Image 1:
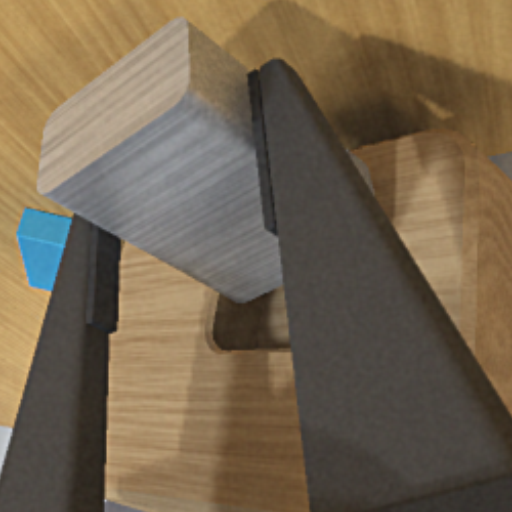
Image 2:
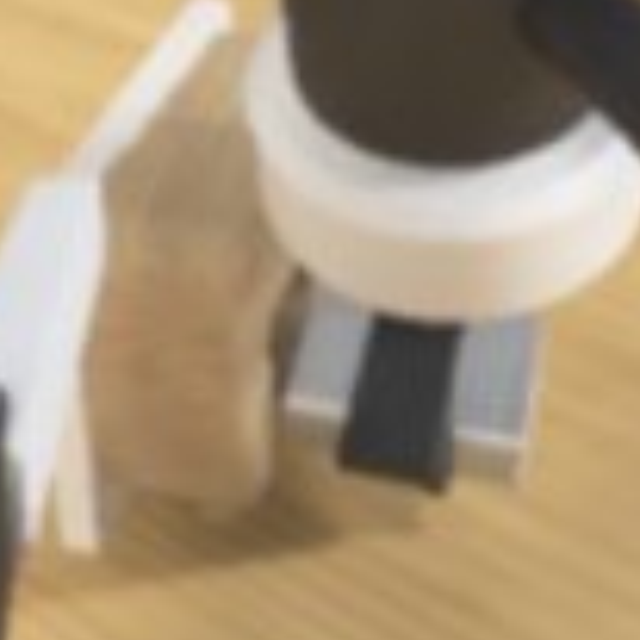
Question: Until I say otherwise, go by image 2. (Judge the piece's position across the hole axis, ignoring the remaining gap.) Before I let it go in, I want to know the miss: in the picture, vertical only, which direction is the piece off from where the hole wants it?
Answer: Down

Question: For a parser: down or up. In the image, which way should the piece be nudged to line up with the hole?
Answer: up

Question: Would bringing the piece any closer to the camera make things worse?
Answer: No

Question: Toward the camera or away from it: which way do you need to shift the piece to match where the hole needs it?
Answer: Toward

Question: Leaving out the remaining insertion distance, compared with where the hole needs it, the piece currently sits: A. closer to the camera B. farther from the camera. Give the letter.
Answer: B
